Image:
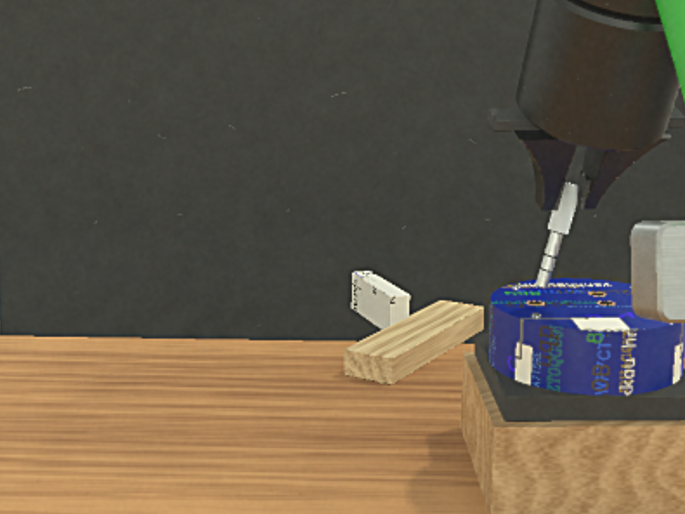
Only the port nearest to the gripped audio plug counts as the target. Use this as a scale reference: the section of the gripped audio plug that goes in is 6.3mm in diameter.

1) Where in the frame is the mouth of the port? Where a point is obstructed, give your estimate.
(535, 303)
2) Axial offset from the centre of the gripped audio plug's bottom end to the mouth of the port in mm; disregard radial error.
9 mm
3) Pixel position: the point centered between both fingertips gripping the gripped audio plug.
(564, 205)
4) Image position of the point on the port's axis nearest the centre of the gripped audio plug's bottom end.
(536, 285)
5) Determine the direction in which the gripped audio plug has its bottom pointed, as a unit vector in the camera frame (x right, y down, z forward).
[-0.26, 0.96, 0.10]
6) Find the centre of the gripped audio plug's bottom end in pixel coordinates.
(541, 287)
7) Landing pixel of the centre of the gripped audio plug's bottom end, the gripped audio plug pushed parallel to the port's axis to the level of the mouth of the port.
(540, 305)
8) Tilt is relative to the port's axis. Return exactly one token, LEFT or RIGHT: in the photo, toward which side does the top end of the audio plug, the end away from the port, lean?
RIGHT
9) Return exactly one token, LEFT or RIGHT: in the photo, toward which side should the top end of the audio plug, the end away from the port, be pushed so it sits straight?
LEFT
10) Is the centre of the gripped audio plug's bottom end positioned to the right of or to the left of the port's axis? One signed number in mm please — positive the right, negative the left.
2
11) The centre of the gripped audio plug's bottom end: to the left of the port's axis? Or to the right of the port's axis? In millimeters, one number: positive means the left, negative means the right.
-2
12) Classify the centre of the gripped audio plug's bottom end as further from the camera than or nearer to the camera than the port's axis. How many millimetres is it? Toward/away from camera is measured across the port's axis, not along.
Hard to tell from this view: somewhere between 9 mm nearer and 6 mm further. A closer look or another angle would help.
